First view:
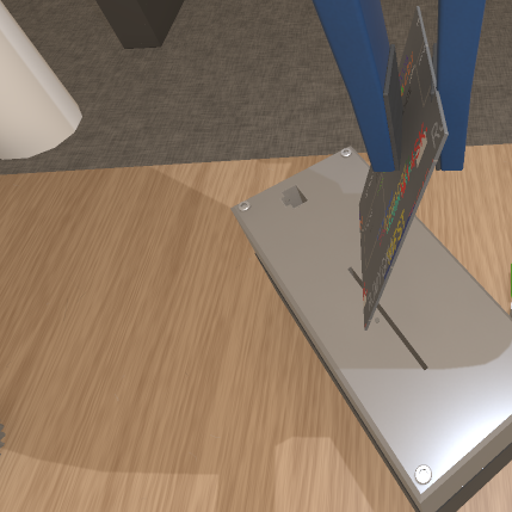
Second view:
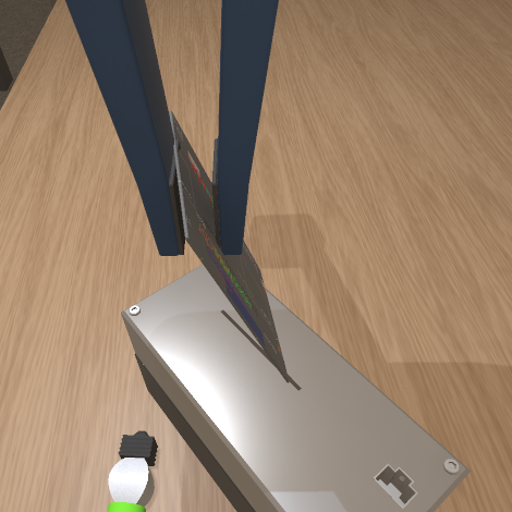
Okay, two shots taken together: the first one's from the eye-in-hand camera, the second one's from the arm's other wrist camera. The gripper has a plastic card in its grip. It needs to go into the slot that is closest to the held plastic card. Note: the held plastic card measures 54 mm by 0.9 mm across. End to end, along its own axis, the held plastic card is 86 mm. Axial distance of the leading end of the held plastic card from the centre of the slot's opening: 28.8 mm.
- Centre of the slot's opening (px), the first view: (385, 315)
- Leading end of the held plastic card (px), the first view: (362, 261)
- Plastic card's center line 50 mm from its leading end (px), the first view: (395, 163)
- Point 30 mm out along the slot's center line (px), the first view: (375, 276)
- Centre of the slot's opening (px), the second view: (258, 347)
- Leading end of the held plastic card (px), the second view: (272, 321)
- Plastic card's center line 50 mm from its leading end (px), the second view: (227, 247)
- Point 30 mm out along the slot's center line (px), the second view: (258, 307)
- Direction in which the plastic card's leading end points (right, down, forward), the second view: [0.36, 0.56, 0.75]
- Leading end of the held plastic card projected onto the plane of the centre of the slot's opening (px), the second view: (271, 359)
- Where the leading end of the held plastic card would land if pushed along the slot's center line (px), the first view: (372, 299)
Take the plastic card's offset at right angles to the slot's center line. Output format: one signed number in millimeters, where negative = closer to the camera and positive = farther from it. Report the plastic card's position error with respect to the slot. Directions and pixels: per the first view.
8.1
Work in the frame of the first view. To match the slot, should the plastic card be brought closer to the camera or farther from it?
Closer
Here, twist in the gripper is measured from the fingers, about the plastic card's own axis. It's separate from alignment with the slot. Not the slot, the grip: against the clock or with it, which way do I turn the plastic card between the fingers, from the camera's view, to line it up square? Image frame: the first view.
with
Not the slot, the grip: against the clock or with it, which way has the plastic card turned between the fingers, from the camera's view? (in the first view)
against
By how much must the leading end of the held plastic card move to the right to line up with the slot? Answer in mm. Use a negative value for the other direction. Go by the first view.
3.1
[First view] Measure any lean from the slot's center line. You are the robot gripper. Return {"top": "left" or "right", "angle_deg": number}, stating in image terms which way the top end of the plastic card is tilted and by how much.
{"top": "right", "angle_deg": 19}
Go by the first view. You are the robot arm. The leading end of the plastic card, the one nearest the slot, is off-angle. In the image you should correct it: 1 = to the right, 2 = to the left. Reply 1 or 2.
1
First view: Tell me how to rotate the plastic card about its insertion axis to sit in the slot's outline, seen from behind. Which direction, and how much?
Counterclockwise, 30 degrees
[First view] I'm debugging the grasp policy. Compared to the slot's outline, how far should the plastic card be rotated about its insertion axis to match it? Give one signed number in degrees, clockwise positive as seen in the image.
-30°
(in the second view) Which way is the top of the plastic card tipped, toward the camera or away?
toward
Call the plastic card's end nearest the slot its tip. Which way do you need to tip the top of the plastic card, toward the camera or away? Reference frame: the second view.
away
